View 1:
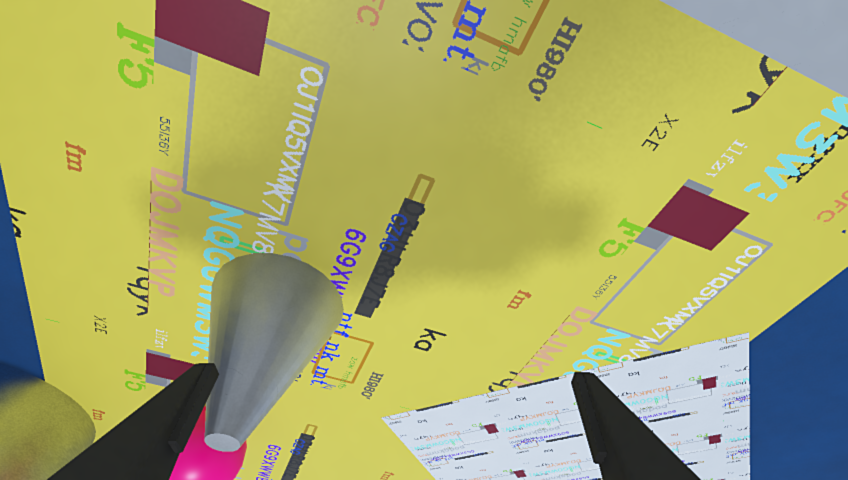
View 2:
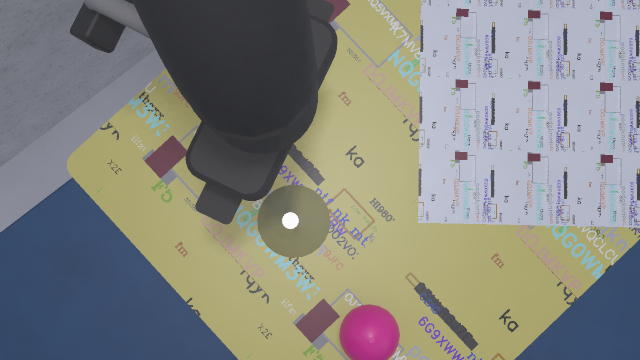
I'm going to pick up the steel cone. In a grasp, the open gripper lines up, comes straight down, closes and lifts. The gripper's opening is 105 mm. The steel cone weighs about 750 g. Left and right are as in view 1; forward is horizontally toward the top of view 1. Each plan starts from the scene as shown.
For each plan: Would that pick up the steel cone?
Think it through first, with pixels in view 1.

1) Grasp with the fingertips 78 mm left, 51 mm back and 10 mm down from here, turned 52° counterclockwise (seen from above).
Open fingertips: (154, 475) and (260, 361)
Their height above the table: 63 mm
Way in: clear.
The fingers overlap it by 8 mm from their tips.
They only catch its edge, so the first finger pushes it aside.
Answer: No.

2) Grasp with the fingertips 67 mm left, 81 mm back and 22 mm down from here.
Open fingertips: (141, 435) and (373, 441)
Their height above the table: 51 mm
Way in: clear.
Between the pads: nothing. They close 17 mm to the side of it.
Answer: No.
